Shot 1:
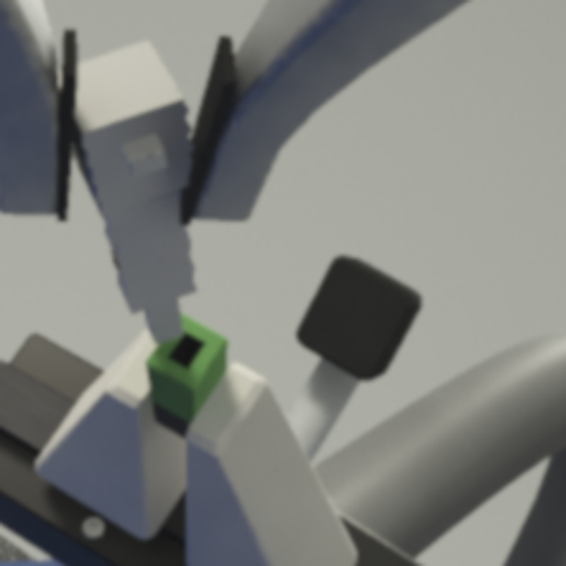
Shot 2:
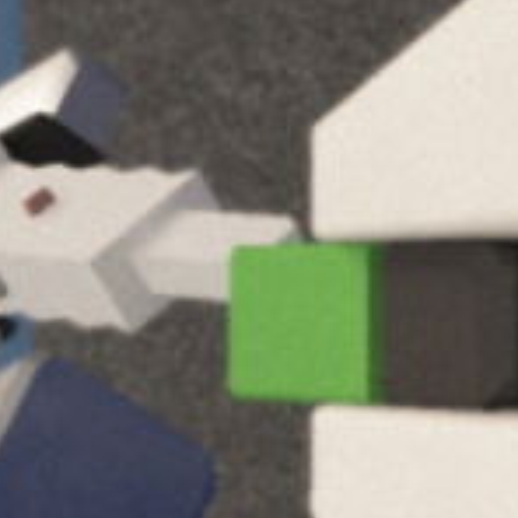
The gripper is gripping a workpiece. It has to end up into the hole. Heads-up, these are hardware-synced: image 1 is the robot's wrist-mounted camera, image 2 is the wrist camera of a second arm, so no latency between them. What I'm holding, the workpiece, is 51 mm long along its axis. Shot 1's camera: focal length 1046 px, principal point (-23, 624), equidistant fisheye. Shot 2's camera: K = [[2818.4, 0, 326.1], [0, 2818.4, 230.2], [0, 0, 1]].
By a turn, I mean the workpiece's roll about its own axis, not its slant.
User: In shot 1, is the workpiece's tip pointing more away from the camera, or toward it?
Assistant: Away
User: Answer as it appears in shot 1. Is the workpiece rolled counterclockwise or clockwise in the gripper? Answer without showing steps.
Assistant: Counterclockwise
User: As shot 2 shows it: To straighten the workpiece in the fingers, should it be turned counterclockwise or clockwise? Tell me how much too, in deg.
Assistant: Counterclockwise, 18°
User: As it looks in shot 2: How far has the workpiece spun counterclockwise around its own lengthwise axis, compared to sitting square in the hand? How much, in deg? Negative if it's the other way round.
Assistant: -18
